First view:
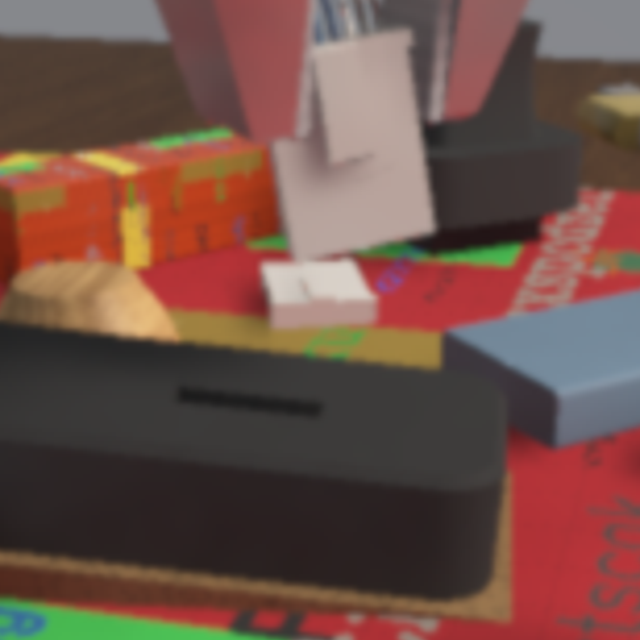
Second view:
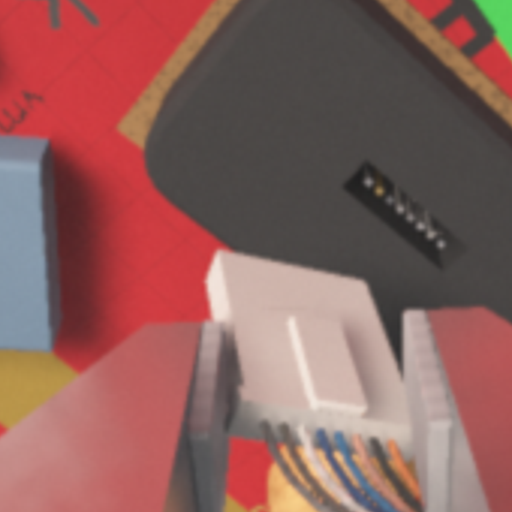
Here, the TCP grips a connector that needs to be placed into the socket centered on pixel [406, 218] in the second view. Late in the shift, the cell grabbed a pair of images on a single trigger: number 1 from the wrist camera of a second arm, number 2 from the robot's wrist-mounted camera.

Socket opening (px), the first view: (247, 402)

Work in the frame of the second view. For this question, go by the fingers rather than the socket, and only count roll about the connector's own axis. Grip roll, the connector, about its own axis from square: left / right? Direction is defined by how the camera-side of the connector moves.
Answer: Right
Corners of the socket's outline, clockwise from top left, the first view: (178, 386), (324, 402), (319, 418), (169, 401)

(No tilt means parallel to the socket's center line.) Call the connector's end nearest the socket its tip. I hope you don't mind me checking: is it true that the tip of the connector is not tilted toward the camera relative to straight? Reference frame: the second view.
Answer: No

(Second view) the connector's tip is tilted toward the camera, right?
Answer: yes
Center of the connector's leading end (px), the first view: (362, 244)
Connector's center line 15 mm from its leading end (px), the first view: (343, 134)

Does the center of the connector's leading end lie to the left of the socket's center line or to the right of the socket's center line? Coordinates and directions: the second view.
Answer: Left

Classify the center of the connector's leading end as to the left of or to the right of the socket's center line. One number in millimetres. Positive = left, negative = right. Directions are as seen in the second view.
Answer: 15.7
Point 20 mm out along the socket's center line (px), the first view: (255, 256)
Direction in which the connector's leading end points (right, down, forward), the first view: [0.15, 0.93, 0.34]
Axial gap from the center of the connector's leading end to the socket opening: 20.1 mm
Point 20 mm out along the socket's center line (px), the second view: (416, 286)

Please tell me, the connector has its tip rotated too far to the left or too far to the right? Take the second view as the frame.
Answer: Too far to the left.

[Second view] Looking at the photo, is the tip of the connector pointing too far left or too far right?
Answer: It's pointing too far left.
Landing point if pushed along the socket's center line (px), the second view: (292, 211)
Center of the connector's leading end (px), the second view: (286, 279)

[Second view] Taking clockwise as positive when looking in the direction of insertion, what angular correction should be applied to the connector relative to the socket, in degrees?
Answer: 21°
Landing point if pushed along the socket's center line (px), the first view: (350, 384)
